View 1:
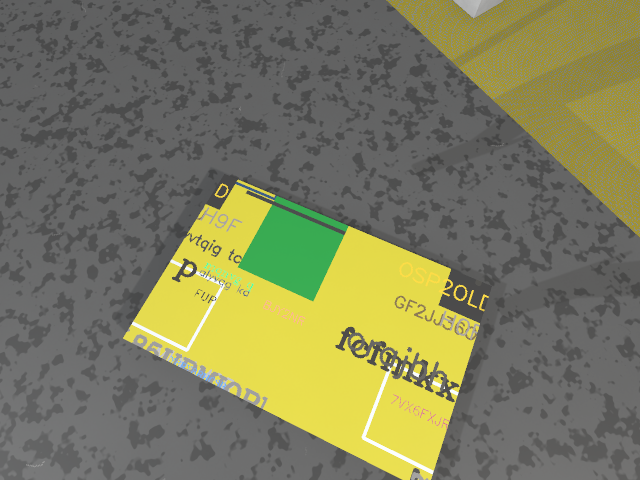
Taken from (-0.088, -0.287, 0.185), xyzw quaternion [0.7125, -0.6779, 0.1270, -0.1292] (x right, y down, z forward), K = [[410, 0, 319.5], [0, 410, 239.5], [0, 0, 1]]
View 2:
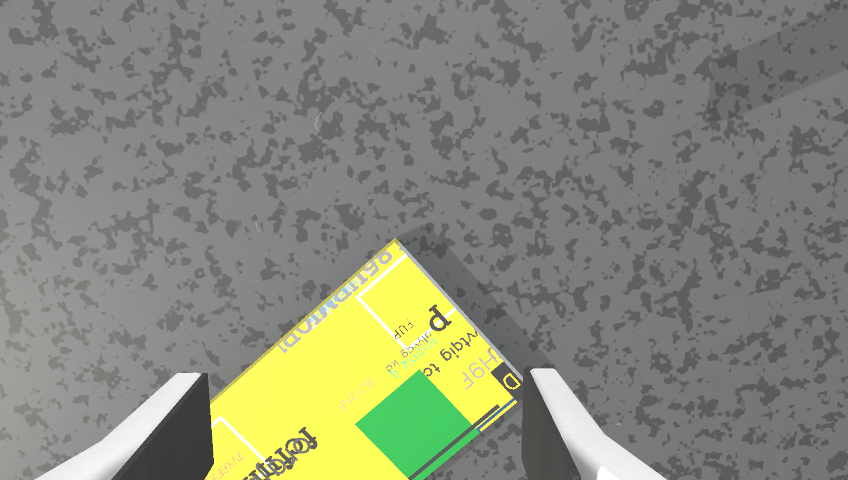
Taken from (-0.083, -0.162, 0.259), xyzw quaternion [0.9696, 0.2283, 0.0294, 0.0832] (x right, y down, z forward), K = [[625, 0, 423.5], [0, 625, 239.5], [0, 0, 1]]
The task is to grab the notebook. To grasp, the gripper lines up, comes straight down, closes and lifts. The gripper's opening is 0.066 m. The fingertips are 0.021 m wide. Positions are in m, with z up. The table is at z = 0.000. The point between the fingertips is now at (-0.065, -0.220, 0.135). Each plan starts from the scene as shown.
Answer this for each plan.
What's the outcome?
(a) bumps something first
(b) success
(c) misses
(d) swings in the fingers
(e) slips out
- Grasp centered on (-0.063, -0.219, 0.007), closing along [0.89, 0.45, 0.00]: e
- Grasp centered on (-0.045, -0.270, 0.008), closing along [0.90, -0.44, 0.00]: a
